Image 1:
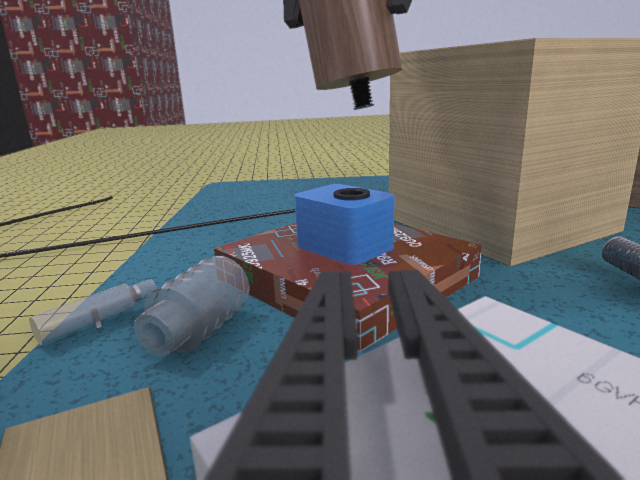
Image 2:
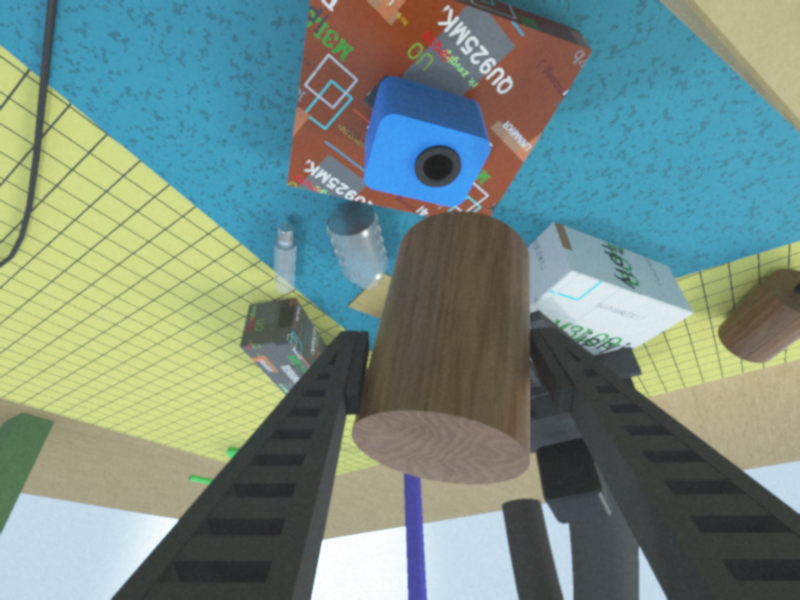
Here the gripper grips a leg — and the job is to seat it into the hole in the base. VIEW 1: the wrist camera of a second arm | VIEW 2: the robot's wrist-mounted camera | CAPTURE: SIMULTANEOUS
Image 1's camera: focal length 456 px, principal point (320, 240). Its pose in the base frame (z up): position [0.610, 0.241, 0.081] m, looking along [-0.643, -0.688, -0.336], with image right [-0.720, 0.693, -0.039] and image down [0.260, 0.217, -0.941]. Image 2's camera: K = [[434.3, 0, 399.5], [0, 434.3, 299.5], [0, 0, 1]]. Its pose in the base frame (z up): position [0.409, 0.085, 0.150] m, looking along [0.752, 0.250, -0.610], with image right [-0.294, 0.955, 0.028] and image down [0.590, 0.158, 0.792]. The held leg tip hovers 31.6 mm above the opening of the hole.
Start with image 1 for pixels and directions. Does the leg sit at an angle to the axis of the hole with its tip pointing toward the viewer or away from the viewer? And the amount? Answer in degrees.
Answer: 7 degrees toward

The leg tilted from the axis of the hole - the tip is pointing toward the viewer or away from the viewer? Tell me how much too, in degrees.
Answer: 7 degrees toward

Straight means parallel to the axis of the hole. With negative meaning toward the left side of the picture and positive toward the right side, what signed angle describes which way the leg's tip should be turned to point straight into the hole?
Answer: -10°

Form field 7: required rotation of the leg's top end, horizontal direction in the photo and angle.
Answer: Right, 10°
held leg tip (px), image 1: (363, 107)
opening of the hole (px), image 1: (351, 192)
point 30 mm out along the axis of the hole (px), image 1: (350, 112)
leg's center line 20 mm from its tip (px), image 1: (353, 51)
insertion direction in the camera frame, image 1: [0.04, 0.94, 0.34]
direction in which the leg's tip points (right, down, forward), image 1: [0.20, 0.96, 0.20]
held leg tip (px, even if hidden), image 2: (465, 235)
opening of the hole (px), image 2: (437, 168)
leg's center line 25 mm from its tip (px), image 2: (456, 310)
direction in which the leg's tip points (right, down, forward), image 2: [0.18, -0.76, 0.63]
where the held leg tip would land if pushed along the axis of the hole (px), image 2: (453, 162)
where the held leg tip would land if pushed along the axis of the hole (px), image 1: (364, 191)
